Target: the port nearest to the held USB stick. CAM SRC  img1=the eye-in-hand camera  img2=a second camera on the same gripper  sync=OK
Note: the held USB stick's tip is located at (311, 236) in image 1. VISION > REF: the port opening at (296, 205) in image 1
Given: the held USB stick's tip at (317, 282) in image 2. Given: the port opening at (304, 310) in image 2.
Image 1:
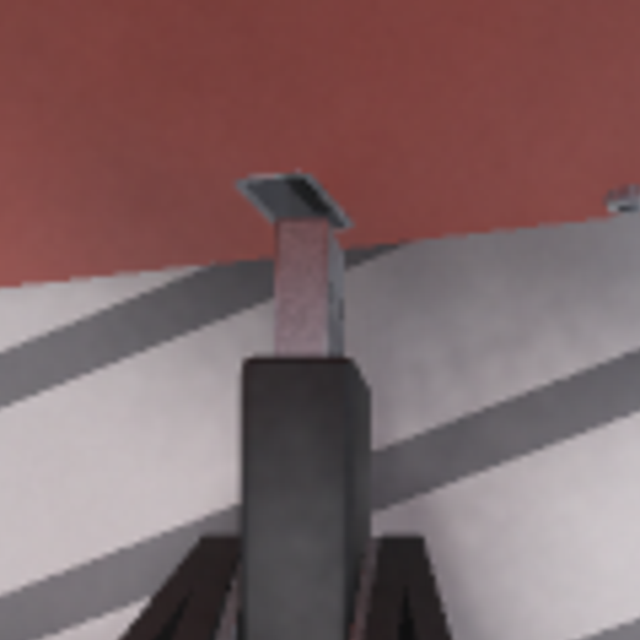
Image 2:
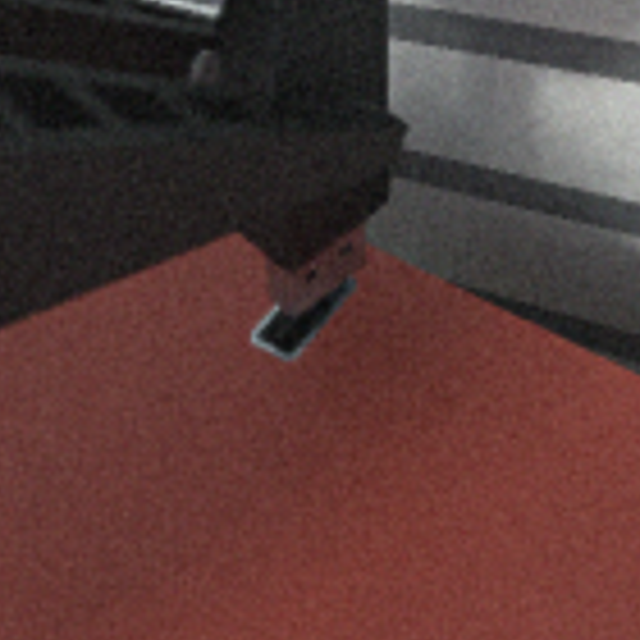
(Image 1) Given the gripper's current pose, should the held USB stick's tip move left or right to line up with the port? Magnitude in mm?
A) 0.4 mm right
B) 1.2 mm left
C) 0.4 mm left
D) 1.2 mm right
B

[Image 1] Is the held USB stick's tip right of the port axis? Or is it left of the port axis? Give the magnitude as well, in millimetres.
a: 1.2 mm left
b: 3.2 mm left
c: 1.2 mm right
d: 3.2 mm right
c

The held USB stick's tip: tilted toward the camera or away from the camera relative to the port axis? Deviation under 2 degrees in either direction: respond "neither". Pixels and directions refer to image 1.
toward

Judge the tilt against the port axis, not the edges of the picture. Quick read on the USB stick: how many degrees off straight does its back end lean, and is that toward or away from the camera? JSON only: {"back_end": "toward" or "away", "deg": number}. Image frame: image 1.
{"back_end": "away", "deg": 4}

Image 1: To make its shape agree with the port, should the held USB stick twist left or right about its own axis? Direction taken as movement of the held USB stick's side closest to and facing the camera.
left

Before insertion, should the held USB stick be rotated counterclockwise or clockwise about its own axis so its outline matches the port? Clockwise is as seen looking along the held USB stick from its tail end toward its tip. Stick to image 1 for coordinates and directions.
counterclockwise

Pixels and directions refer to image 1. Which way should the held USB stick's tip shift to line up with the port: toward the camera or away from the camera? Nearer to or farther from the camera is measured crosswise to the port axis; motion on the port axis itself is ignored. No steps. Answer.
toward
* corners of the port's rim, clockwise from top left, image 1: (240, 182), (302, 174), (347, 225), (291, 232)
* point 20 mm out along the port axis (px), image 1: (305, 435)
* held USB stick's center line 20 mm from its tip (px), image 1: (309, 464)
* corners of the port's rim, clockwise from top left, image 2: (318, 265), (353, 283), (289, 356), (254, 337)
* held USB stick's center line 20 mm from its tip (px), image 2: (311, 169)
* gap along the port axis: 1.8 mm
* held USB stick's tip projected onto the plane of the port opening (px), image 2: (319, 290)
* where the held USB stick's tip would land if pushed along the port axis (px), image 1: (310, 217)

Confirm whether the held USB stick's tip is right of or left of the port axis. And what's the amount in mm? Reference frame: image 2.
right, 2.2 mm

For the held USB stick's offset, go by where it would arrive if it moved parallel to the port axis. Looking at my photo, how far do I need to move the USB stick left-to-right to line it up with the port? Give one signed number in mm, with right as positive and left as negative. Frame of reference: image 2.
-2.2 mm
